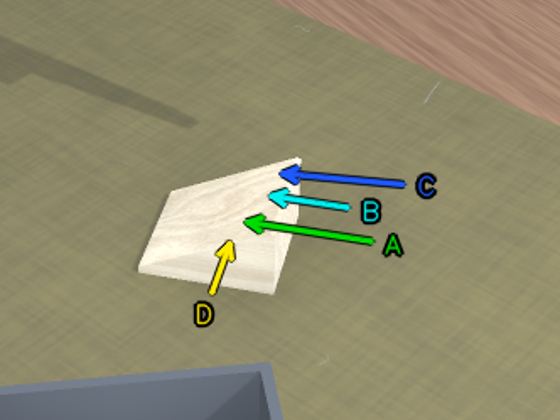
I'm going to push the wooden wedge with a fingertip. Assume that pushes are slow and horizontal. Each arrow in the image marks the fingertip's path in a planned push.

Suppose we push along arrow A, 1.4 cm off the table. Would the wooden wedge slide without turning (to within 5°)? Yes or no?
Yes
